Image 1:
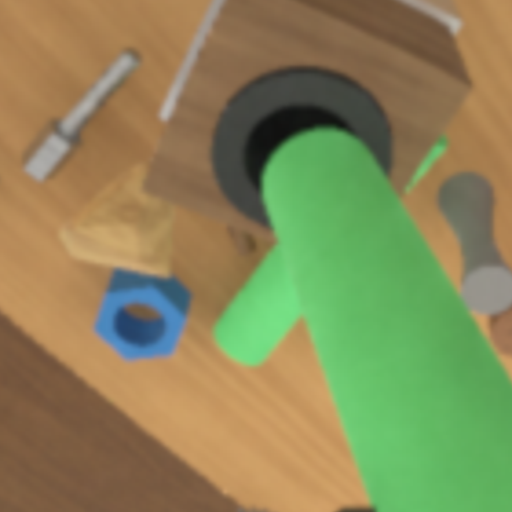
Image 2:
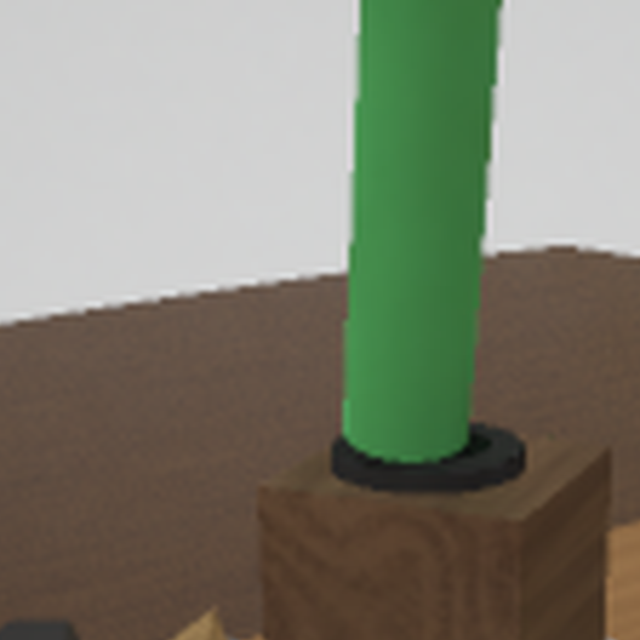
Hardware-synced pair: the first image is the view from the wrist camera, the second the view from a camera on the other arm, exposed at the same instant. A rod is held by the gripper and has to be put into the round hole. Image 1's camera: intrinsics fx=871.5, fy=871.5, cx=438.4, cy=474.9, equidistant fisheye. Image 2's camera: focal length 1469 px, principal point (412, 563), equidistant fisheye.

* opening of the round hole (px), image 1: (301, 157)
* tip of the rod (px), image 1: (320, 183)
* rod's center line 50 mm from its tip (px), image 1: (382, 313)
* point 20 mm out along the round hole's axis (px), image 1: (298, 204)
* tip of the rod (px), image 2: (405, 432)
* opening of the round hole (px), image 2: (428, 443)
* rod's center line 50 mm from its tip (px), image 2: (420, 175)
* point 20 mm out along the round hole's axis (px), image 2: (427, 340)
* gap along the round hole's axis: 3.3 mm
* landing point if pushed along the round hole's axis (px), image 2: (406, 449)
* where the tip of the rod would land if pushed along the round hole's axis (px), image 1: (320, 176)
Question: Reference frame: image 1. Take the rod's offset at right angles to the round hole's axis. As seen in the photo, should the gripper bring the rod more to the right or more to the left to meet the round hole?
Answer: It should bring it more to the left.
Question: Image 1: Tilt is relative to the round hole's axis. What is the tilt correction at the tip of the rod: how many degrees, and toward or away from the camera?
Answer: 3.7° toward the camera
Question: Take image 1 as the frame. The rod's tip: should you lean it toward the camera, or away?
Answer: toward
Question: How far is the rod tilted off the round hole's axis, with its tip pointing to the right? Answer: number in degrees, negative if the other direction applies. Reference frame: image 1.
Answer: -11.6
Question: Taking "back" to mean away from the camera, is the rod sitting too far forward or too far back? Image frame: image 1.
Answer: too far back
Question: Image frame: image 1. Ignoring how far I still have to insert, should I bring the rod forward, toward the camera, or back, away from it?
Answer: I should bring it forward.
